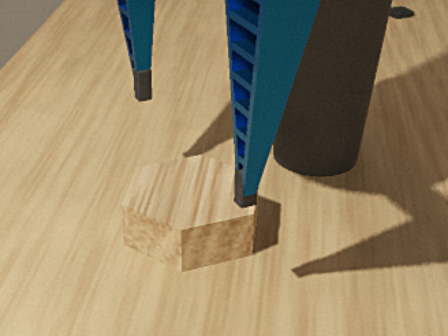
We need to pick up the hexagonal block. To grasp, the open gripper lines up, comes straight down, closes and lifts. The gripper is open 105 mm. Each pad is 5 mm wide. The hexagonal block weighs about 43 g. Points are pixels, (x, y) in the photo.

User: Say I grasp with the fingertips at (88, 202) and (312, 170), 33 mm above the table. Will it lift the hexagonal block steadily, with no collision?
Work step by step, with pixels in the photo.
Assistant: Way in: clear.
Between the pads: nothing. They close 10 mm short of it.
Answer: No.
